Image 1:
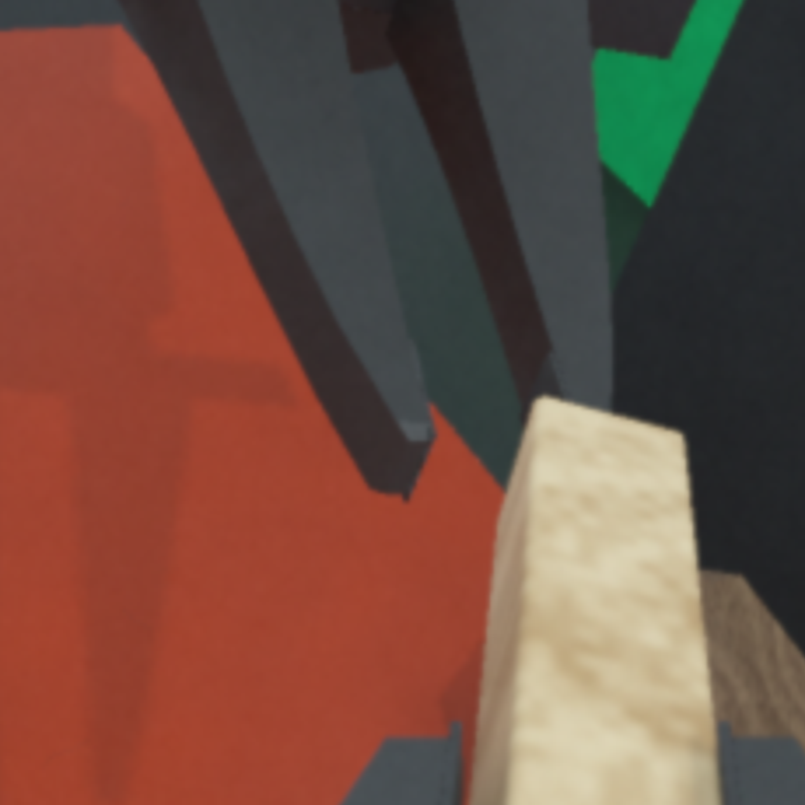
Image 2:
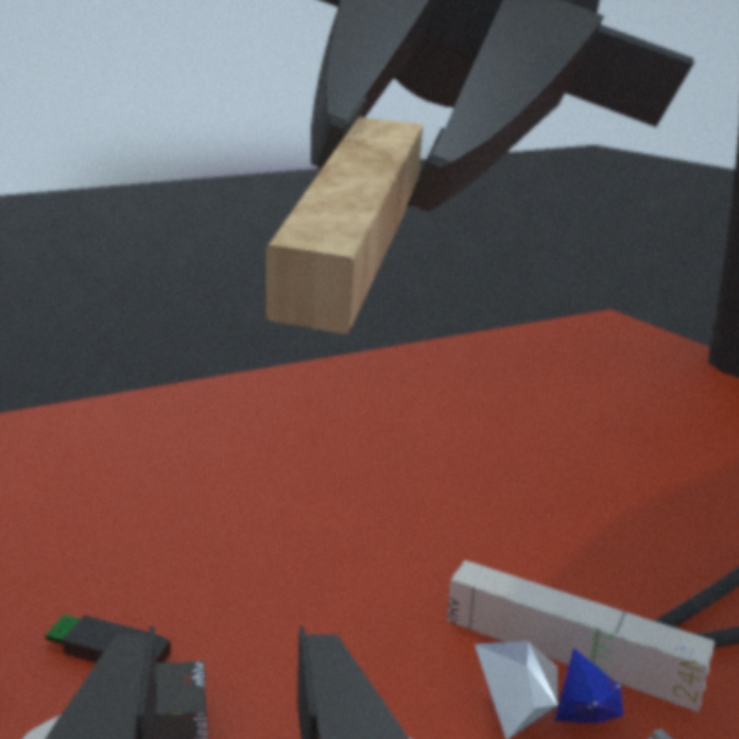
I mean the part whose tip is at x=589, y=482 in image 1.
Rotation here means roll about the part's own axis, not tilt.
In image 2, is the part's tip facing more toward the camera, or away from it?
Toward

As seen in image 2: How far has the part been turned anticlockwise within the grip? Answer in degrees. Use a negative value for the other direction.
16
